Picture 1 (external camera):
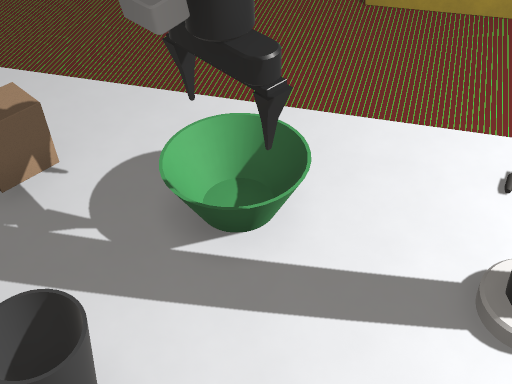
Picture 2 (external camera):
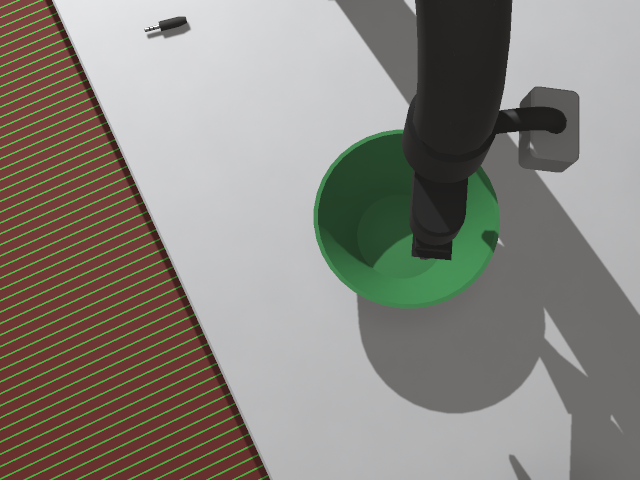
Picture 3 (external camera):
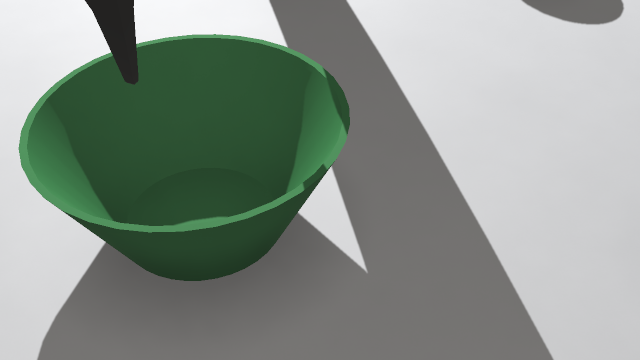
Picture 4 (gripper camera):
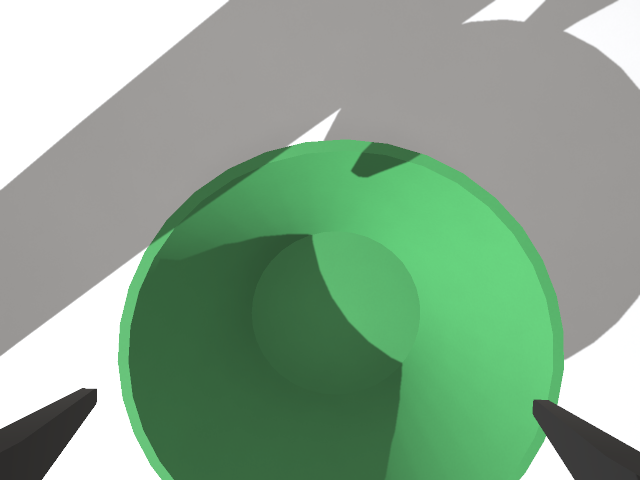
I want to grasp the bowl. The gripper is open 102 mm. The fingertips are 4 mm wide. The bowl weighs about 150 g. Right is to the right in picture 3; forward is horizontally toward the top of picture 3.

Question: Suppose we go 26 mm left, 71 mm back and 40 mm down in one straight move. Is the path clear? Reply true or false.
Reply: true
